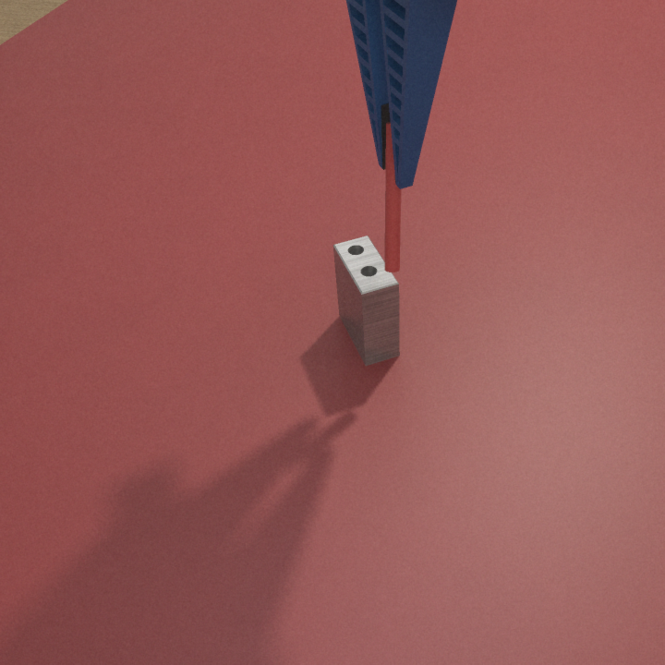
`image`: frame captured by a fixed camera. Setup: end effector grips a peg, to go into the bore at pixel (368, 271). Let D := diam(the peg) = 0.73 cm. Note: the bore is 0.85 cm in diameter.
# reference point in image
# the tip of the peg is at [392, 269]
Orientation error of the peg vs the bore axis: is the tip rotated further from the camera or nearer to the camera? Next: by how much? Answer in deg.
Nearer, 18 deg
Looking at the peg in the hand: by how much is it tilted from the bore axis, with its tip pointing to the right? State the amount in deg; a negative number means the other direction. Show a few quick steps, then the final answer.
Tip at [392, 269]
50 mm back along its center line: [393, 166]
If it were straight, that would be at [390, 181]
The difference has a component of 4.1 px to the right
At about 2.25 px/mm, that's 4.1 / 2.25 = 1.8 mm
Its upper end leans asin(1.8 / 50) = 2° that way, so its tip points to the left
So: -2
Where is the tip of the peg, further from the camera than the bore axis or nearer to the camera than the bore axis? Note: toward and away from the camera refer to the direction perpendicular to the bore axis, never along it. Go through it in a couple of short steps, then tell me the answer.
Tip at [392, 269], bore at [368, 271]
Gap along the axis ≈ 9.4 mm
Pushed straight in, it lands at [392, 284]
Its miss has a component of 14.0 px nearer to the camera
Scale that way ≈ 1.3 px/mm
Offset = 14.0 / 1.3 = 10.8 mm
So: Nearer
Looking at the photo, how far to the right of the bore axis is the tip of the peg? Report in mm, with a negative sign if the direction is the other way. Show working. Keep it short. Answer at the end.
Tip at [392, 269], bore at [368, 271]
Gap along the axis ≈ 9.4 mm
Pushed straight in, it lands at [392, 284]
Its miss has a component of 23.0 px to the right
Scale that way ≈ 2.01 px/mm
Offset = 23.0 / 2.01 = 11.4 mm
So: 11.4
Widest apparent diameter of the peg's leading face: 15 px
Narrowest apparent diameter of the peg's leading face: 6 px
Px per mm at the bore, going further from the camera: 1.3
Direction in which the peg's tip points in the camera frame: [0.02, 0.90, 0.45]
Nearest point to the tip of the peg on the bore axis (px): [368, 256]
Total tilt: 18 deg
